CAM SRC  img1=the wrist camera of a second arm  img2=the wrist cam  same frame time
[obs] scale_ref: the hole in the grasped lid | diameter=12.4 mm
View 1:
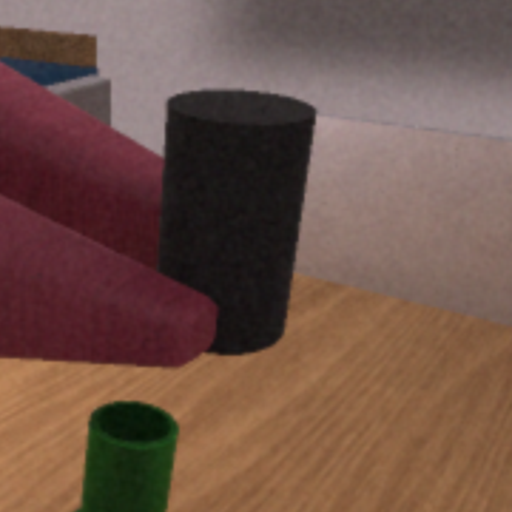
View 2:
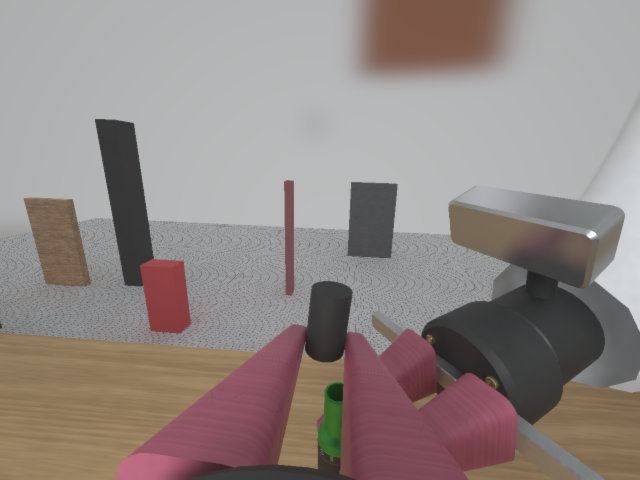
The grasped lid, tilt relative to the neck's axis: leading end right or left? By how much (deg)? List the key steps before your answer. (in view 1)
Leading end at [218, 323]
20 mm back along its center line: [236, 153]
If it were straight, that would be at [246, 150]
The difference has a component of 10.9 px left
At about 9.68 px/mm, that's 10.9 / 9.68 = 1.1 mm
Its rear end leans asin(1.1 / 20) = 3° that way, so its leading end points right
So: right, 3°

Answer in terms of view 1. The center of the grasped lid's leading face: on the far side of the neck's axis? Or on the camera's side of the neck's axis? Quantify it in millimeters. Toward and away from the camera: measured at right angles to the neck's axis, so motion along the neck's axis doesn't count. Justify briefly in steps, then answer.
View 1: leading end at [218, 323], neck at [134, 422]
View 2: leading end at [324, 349], neck at [338, 392]
Let g be the gap along the axis, d the offset away from view 1's camera, and s the offset to the right in view 1
s ≈ 8.1 mm
In view 1 it looks 12.4 mm out along the axis: 0.86 g + 0.51 d - 0.03 s = 12.4
In view 2 it looks -6.0 mm across the axis (right is positive): -0.9 d - 0.43 s = -6.0
Solving: g = 13.0 mm, d = 2.8 mm
So: far side, 2.8 mm

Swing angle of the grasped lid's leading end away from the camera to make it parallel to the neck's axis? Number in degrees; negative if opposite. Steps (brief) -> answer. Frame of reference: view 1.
Leading end at [218, 323]
20 mm back along its center line: [236, 153]
If it were straight, that would be at [246, 150]
The difference has a component of 3.2 px towards the camera
At about 1.83 px/mm, that's 3.2 / 1.83 = 1.7 mm
Its rear end leans asin(1.7 / 20) = 5° that way, so its leading end points away from the camera
So: -5

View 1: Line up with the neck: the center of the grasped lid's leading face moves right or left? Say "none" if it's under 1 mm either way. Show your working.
Leading end at [218, 323], neck at [134, 422]
Gap along the axis ≈ 13.0 mm
Pushed straight on, it lands at [202, 421]
Its miss has a component of 67.8 px right
Scale that way ≈ 8.38 px/mm
Offset = 67.8 / 8.38 = 8.1 mm
So: left
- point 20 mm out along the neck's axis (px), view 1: [153, 264]
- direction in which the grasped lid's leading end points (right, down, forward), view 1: [-0.03, 0.89, 0.46]
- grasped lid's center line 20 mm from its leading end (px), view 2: [330, 301]
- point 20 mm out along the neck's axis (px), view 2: [340, 343]
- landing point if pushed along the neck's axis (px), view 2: [323, 379]

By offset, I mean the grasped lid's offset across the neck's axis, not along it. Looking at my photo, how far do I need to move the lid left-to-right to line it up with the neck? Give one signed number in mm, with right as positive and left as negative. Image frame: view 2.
+5.7 mm

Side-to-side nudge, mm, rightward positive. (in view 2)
5.7 mm
